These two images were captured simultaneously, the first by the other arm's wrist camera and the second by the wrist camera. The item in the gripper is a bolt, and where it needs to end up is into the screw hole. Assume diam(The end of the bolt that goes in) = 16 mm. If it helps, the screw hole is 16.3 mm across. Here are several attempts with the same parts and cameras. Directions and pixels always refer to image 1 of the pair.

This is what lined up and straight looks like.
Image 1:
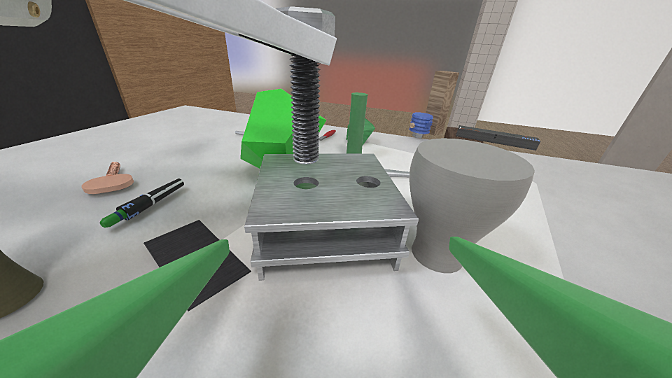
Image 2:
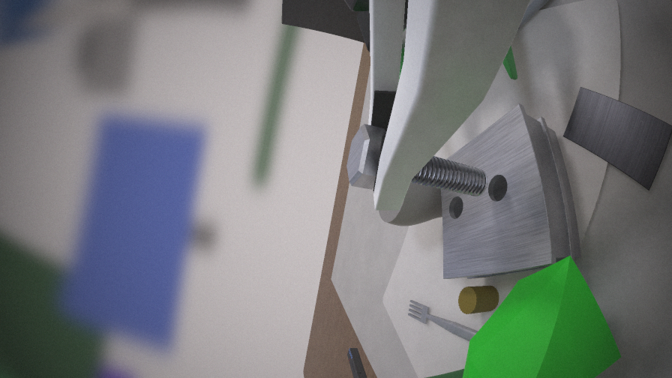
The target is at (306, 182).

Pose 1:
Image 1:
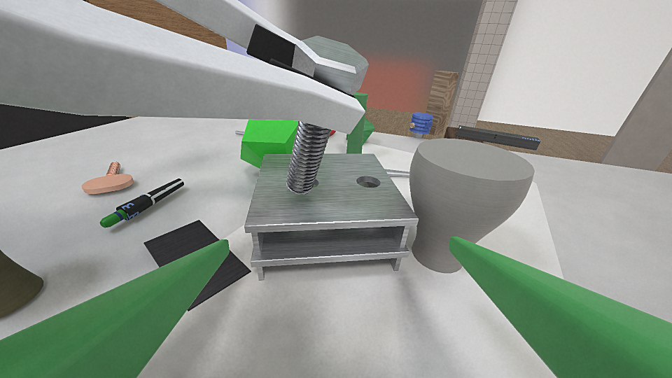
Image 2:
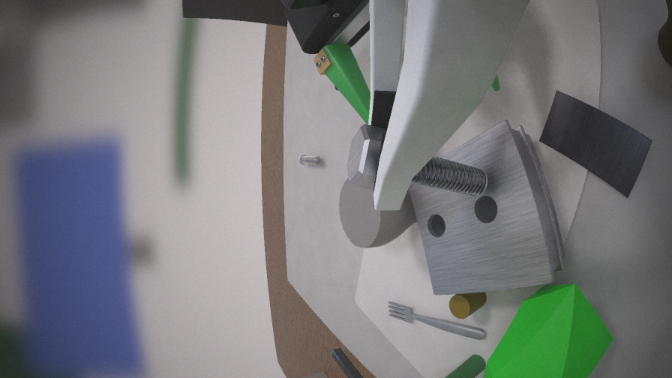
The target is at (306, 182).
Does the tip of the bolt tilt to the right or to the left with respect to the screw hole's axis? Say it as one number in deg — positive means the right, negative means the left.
-11.5
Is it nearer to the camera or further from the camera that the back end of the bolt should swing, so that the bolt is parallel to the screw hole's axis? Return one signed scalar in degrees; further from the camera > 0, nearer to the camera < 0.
17.4
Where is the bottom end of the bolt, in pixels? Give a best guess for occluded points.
(299, 185)
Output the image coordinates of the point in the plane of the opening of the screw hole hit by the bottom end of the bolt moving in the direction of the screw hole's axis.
(299, 195)
